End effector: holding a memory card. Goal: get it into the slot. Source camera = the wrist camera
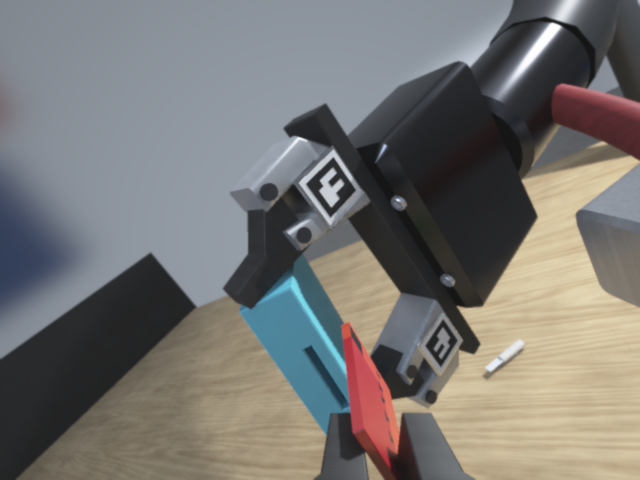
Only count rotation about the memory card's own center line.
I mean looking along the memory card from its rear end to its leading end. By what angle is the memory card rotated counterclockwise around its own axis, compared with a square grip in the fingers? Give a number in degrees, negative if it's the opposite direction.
28.1

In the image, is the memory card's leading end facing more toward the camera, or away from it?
away

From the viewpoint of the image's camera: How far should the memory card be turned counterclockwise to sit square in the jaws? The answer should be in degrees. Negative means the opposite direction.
-28.1
